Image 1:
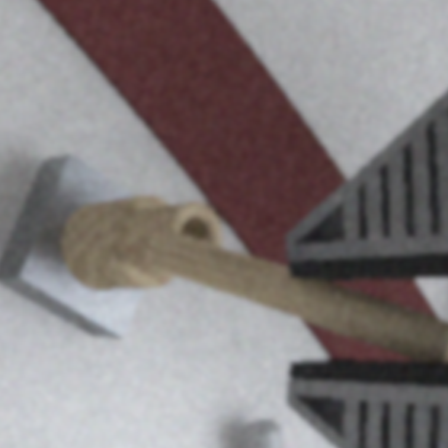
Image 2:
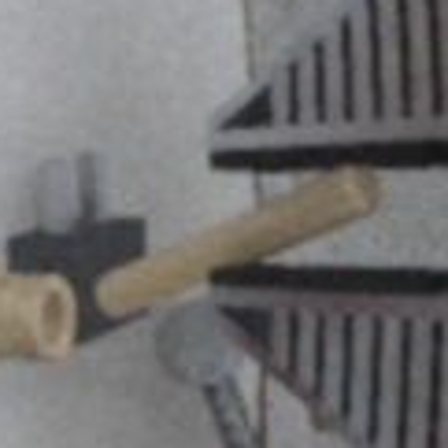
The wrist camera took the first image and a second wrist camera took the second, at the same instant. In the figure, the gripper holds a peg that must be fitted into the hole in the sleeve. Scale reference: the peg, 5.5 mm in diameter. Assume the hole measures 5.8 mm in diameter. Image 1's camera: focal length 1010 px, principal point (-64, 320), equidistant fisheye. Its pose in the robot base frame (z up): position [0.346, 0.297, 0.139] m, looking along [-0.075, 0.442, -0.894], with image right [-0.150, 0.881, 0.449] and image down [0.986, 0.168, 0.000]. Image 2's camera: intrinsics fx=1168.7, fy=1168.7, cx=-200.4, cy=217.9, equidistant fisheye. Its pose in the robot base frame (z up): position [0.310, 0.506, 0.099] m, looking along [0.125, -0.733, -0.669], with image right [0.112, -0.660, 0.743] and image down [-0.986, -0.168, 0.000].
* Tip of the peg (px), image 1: (156, 248)
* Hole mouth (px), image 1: (198, 236)
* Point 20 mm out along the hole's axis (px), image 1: (303, 226)
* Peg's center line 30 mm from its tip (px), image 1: (365, 317)
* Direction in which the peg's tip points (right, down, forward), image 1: [-0.73, -0.31, 0.61]
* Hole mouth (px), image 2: (57, 319)
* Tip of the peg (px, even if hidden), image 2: (111, 296)
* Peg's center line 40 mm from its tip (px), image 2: (359, 188)
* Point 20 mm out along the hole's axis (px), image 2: (218, 327)
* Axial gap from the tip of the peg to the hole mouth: 2.2 mm
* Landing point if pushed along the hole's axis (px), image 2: (95, 296)
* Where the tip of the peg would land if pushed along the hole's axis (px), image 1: (145, 249)
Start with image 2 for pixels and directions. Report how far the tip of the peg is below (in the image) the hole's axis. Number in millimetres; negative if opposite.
-3.0
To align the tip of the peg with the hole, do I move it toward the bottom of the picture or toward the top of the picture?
Down
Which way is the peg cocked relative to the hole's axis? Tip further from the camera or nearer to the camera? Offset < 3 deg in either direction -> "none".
Further
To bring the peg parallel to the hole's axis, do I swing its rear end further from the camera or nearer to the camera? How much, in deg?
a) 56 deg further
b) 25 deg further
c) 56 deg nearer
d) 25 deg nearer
b
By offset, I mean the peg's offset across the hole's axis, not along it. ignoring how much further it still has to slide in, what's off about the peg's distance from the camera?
it's too far
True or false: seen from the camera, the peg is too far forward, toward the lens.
False
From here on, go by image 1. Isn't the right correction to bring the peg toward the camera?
No
